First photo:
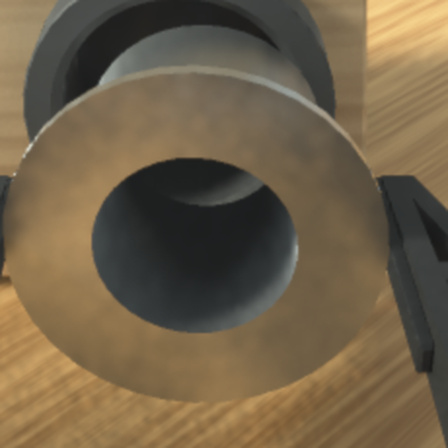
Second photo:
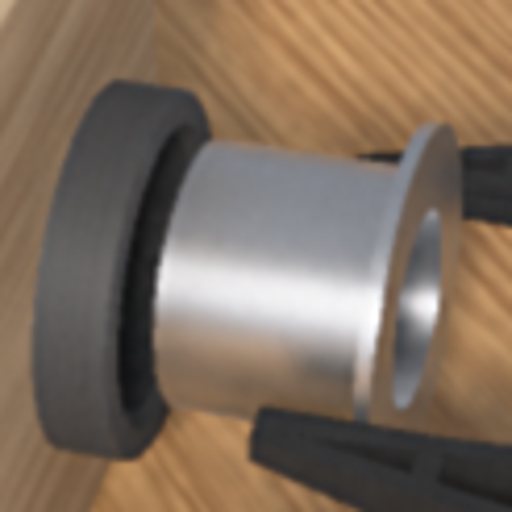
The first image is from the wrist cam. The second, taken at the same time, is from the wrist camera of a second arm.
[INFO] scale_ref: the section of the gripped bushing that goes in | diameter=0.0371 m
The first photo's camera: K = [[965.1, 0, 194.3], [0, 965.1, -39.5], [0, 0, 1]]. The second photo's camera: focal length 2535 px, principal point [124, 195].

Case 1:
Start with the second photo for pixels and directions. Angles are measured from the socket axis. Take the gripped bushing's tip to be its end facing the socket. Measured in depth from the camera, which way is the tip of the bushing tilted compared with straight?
Away from the camera
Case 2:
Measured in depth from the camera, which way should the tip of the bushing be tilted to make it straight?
Toward the camera
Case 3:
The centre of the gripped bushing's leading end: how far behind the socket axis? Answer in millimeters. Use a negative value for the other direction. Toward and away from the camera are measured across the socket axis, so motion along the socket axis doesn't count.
+4
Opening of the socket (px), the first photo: [178, 111]
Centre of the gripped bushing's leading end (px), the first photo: [203, 132]
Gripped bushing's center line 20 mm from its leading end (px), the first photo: [197, 203]
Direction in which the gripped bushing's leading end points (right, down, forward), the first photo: [0.05, -0.32, 0.95]
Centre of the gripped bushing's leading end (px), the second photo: [199, 273]
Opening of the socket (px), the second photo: [163, 276]
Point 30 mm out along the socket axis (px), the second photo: [382, 313]
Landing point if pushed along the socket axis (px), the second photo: [172, 268]
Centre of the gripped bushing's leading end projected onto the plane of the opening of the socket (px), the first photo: [204, 120]
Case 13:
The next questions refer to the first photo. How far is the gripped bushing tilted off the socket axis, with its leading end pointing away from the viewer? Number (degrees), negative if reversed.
+1
